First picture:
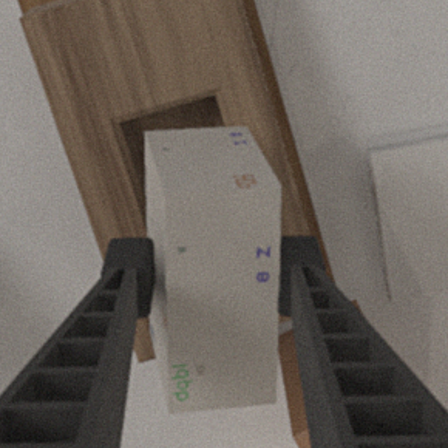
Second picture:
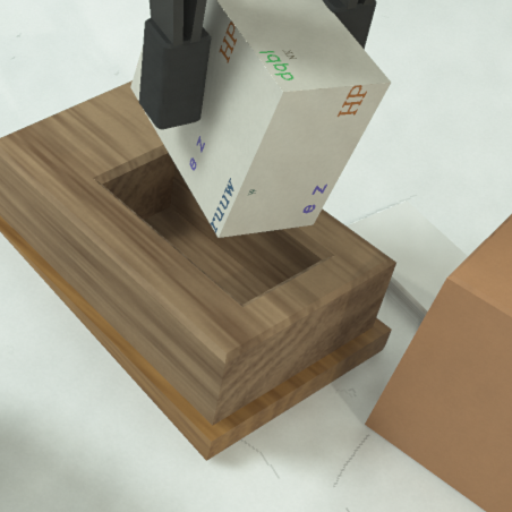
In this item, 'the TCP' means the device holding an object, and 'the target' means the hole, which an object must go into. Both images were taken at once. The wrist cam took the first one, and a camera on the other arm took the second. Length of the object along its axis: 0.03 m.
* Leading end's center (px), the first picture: (196, 230)
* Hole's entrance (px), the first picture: (197, 207)
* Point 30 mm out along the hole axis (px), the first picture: (196, 257)
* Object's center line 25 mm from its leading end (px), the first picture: (218, 291)
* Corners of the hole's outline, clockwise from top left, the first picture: (118, 124), (215, 95), (273, 286), (181, 312)
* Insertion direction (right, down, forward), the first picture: [-0.05, -0.27, 0.96]
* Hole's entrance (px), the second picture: (207, 214)
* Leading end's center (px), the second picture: (217, 152)
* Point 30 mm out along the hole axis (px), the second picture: (228, 79)
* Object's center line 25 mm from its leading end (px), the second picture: (265, 32)
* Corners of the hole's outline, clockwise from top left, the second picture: (102, 178), (177, 143), (323, 254), (243, 299)
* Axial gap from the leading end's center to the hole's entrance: 14.8 mm
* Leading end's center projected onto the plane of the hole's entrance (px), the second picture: (207, 215)
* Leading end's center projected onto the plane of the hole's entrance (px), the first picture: (197, 207)
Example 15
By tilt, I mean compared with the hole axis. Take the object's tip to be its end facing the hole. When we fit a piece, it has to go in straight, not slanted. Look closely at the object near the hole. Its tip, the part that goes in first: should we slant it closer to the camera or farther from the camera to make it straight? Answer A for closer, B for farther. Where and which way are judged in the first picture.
B
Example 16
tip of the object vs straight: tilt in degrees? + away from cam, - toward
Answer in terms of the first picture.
-6°
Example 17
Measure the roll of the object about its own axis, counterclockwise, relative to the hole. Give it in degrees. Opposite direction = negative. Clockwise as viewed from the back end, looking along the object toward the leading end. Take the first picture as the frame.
-16
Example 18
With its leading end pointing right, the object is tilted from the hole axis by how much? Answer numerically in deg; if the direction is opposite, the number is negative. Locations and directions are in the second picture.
-11
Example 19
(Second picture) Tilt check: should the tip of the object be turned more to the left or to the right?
right
